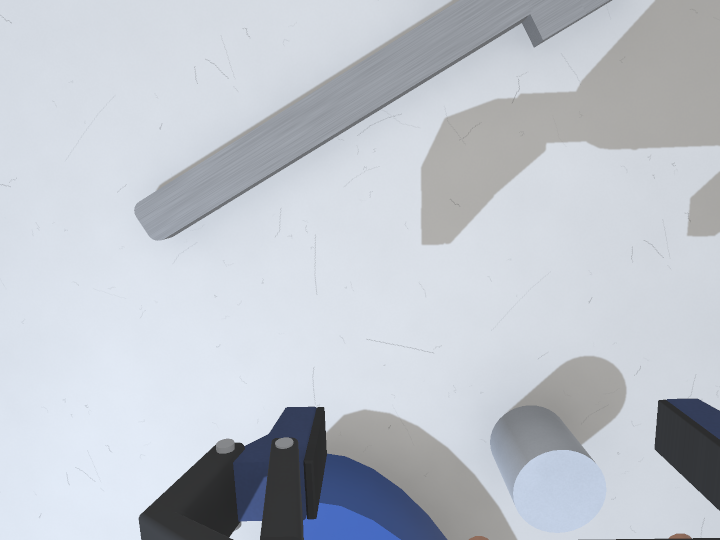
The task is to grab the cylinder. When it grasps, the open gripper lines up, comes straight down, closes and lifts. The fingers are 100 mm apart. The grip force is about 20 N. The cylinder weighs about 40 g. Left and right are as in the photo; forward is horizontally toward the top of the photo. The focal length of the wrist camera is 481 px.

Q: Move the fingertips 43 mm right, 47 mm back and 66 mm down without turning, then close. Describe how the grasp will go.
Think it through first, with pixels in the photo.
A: Open fingertips: (434, 453) and (656, 449)
Their height above the table: 16 mm
Way in: clear.
The fingers overlap it by 23 mm from their tips.
Width at the pads: 37 mm
Once gripped, the pads press on it head-on.
Weight: about 40 g
Center of mass: (542, 464), 4 mm horizontally from the middle of where it's gripped
The pads can hold that.
Answer: It's held firmly, and lifts cleanly.
